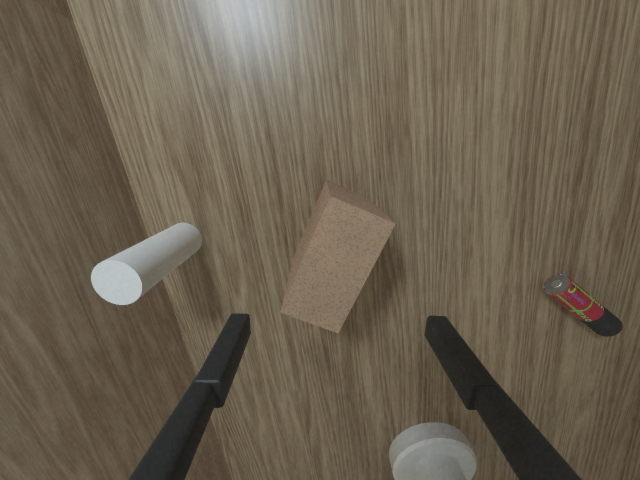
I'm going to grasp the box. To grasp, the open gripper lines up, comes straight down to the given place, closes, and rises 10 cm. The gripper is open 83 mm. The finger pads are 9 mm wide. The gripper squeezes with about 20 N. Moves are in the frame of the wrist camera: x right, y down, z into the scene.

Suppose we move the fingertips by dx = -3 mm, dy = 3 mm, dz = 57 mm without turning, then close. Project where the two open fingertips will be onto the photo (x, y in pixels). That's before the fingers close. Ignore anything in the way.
[268, 302] and [389, 304]

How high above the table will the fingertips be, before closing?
55 mm

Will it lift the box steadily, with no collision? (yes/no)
no
